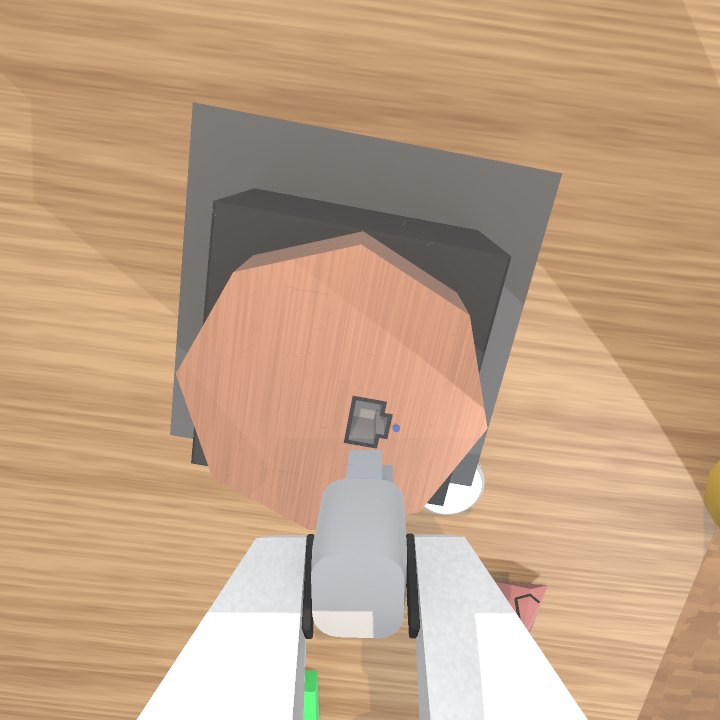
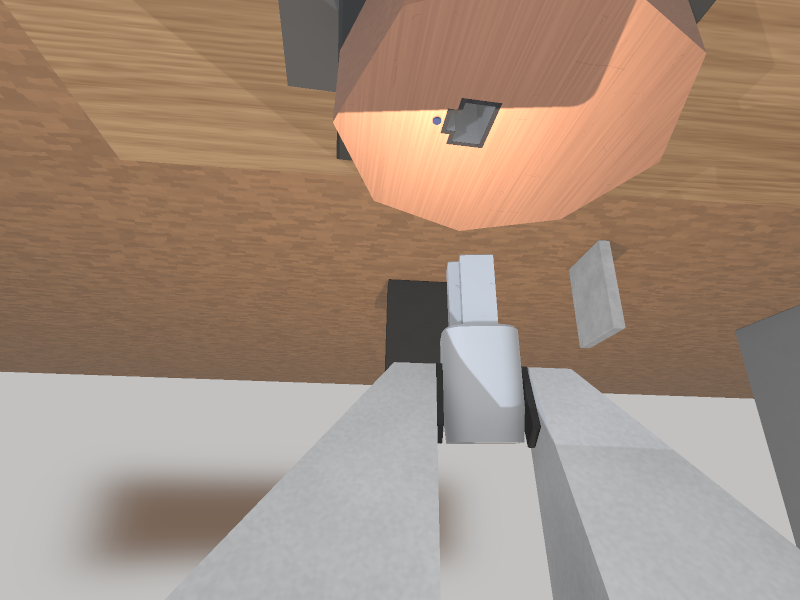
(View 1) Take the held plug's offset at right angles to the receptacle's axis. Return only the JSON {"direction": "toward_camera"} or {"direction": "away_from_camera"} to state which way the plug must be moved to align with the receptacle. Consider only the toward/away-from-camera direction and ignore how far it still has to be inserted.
{"direction": "away_from_camera"}
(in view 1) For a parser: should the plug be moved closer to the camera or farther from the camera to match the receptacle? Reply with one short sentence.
It should be moved farther from the camera.
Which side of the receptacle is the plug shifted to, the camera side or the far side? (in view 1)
The camera side, 5.1 mm.
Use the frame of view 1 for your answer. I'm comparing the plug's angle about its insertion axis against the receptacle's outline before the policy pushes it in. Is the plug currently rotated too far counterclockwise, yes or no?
Yes.
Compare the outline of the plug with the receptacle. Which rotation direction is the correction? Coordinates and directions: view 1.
Clockwise
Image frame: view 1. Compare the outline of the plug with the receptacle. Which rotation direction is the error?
Counterclockwise
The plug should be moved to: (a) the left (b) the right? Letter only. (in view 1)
a
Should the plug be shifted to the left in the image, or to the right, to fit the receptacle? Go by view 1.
It should be shifted to the left.
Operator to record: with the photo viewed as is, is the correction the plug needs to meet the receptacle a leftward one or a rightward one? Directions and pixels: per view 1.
Leftward
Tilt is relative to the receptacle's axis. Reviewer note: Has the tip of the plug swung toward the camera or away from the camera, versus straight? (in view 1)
The tip has swung 3° away from the camera.
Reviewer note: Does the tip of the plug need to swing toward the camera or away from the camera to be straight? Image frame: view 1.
The tip needs to swing 3° toward the camera.
